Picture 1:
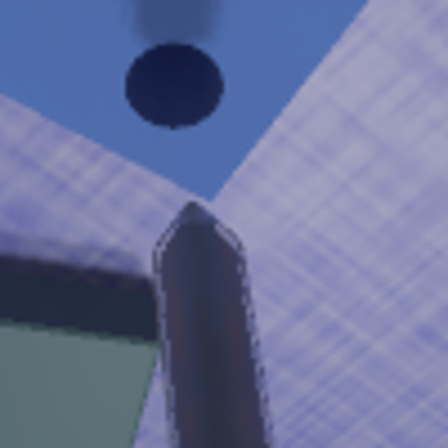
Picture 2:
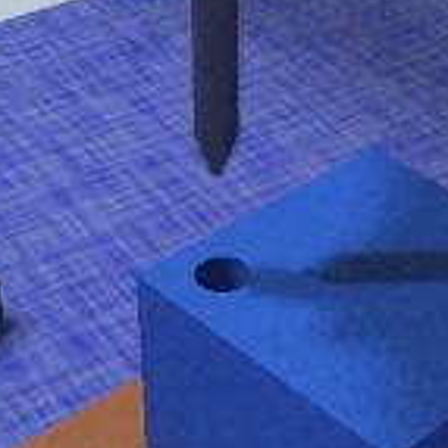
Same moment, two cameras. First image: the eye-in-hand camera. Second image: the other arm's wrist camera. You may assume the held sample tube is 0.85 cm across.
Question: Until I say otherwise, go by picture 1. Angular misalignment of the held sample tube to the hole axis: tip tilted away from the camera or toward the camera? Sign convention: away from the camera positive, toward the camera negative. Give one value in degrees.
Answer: 0

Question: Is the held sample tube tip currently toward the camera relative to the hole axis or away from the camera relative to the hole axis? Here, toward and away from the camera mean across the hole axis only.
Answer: away

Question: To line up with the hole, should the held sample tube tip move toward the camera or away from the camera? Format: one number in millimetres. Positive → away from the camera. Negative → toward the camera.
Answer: -1
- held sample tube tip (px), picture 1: (192, 211)
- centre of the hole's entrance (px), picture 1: (174, 86)
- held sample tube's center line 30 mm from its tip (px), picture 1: (219, 419)
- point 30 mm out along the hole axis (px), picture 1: (195, 256)
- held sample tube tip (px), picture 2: (216, 175)
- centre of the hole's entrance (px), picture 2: (222, 274)
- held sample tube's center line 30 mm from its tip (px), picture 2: (214, 18)
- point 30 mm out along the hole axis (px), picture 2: (221, 133)
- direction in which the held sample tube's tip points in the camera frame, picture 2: [-0.01, 0.77, 0.64]
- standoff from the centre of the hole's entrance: 22 mm
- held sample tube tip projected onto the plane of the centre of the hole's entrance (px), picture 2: (217, 274)
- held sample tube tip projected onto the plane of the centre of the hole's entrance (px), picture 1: (177, 93)
